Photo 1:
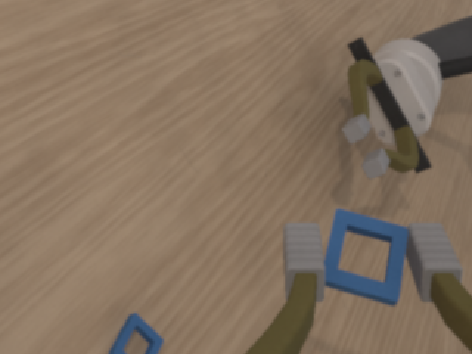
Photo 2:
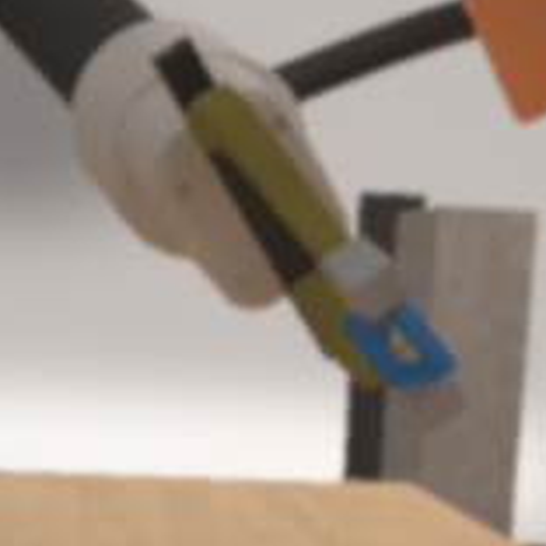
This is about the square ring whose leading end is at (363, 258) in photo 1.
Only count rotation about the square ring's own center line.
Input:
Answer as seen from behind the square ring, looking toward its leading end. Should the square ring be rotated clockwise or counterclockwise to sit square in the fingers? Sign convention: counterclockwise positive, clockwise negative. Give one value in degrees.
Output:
16
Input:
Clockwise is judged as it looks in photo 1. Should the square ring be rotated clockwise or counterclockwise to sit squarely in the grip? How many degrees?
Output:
counterclockwise, 16°
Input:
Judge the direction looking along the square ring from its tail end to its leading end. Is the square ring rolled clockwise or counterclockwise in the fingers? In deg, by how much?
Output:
clockwise, 16°
